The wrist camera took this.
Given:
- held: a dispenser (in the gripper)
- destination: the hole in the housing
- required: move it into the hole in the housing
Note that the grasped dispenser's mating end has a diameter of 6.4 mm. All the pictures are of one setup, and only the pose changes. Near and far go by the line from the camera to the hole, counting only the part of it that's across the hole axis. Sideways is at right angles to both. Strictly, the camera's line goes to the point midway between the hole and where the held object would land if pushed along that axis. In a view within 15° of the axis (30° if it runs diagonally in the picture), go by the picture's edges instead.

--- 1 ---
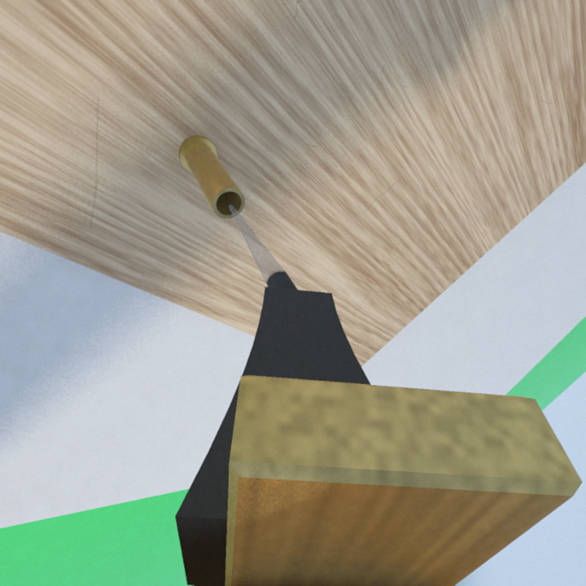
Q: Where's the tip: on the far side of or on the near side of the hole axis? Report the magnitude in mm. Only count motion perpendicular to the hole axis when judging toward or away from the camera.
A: 0.0 mm

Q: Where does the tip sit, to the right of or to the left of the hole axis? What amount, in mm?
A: 0.0 mm

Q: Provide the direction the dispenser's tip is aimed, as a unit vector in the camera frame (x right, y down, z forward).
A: [-0.41, -0.62, 0.67]

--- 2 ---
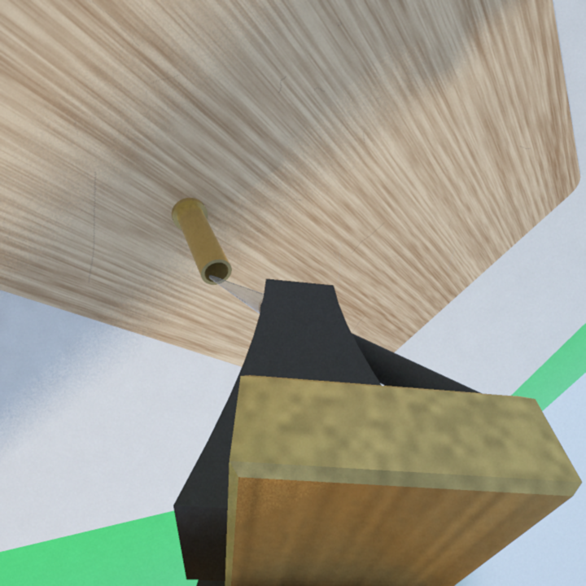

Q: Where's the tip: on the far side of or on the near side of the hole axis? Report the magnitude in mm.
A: 0.9 mm to the near side

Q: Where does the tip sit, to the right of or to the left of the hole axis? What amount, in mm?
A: 2.8 mm left

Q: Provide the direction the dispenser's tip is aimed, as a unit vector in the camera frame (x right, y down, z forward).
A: [-0.56, -0.23, 0.80]

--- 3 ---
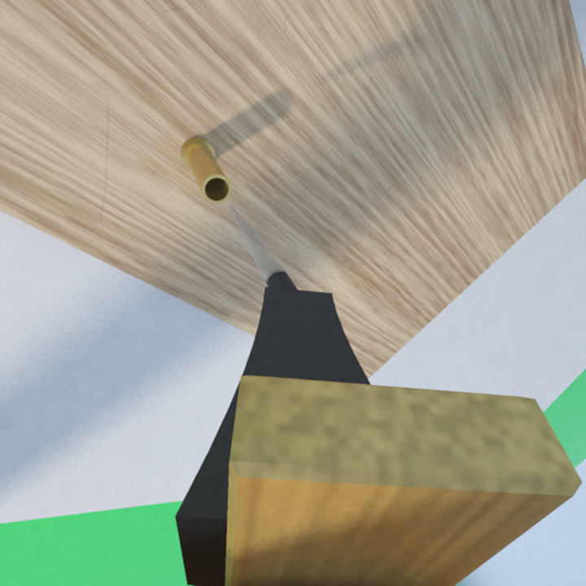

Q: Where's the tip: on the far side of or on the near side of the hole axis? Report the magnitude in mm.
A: 0.6 mm to the near side

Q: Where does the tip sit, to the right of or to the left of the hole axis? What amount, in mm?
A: 1.4 mm right

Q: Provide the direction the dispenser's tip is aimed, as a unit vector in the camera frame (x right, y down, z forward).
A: [-0.41, -0.62, 0.67]

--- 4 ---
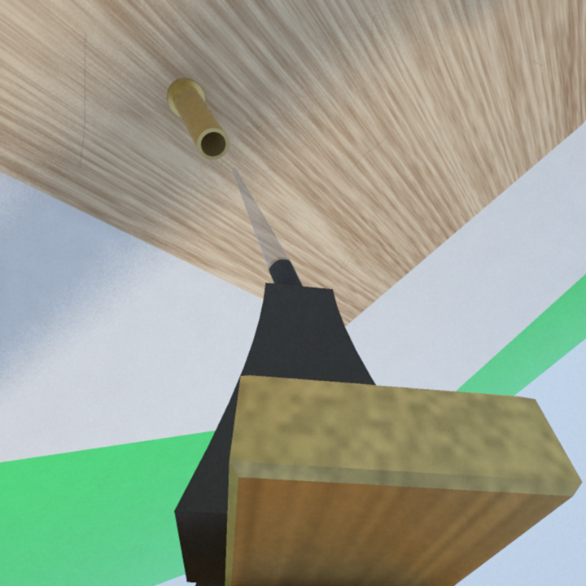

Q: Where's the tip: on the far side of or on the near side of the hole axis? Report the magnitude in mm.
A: 1.2 mm to the near side

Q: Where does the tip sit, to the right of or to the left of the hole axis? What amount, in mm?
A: 1.7 mm right

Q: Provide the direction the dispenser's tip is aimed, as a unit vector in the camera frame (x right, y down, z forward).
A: [-0.36, -0.77, 0.53]

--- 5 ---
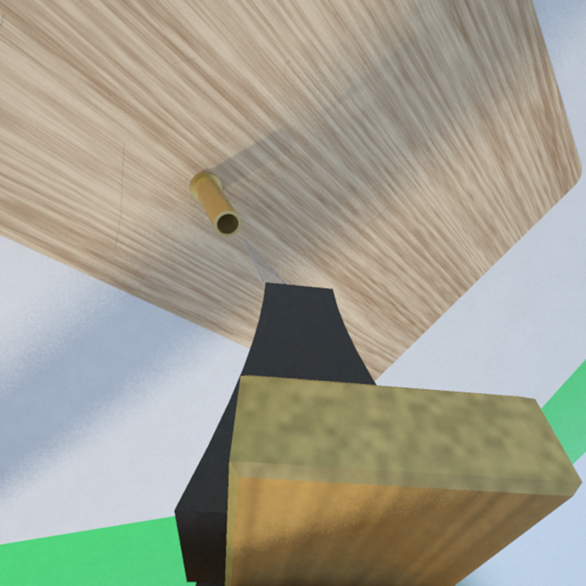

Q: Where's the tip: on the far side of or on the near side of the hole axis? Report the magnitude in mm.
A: 1.9 mm to the near side

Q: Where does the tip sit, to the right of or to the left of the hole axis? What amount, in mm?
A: 2.3 mm right

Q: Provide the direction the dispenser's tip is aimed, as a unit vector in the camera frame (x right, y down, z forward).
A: [-0.34, -0.45, 0.83]

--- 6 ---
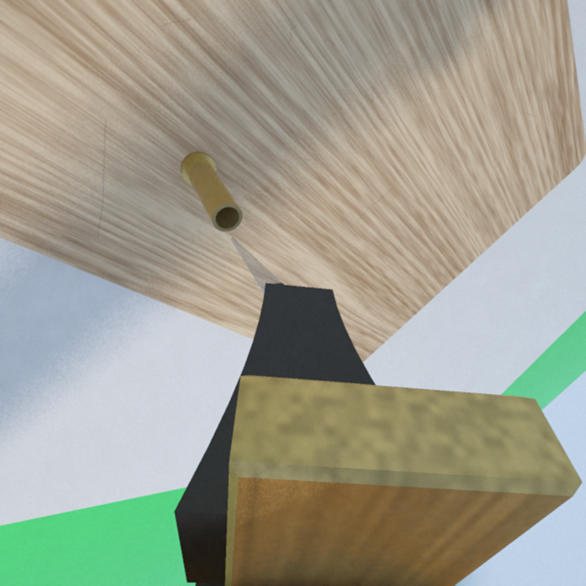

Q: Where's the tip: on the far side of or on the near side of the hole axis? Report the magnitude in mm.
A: 3.2 mm to the far side

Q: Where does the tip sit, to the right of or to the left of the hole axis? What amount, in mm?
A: 2.4 mm left

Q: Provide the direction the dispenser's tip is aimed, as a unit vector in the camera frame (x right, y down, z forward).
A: [-0.41, -0.45, 0.79]

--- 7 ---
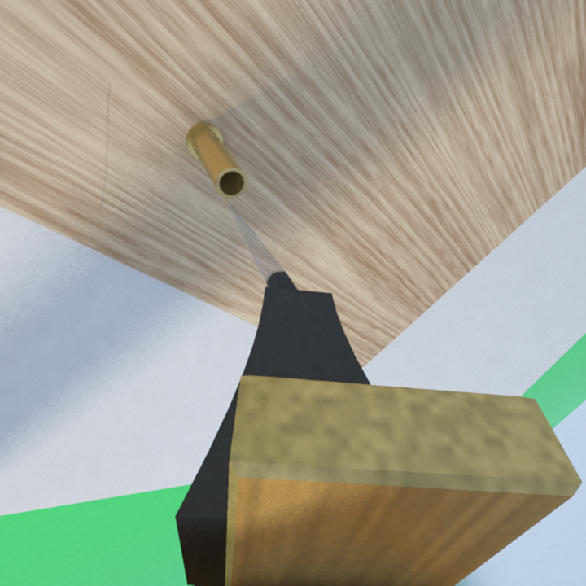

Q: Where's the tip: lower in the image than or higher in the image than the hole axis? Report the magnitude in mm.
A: 3.5 mm lower

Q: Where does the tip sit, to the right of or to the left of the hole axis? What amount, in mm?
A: 3.6 mm left

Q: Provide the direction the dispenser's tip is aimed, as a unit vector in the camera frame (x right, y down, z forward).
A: [-0.41, -0.62, 0.67]

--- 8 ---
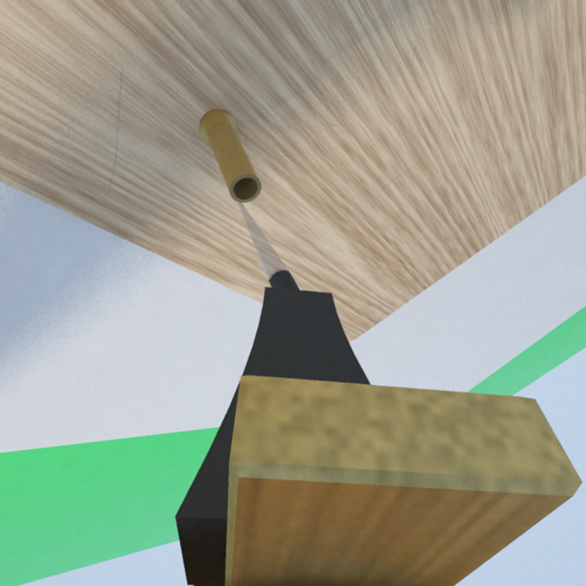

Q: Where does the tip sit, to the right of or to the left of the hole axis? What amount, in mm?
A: 4.0 mm left

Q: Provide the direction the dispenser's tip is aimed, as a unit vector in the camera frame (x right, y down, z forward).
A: [-0.35, -0.64, 0.69]
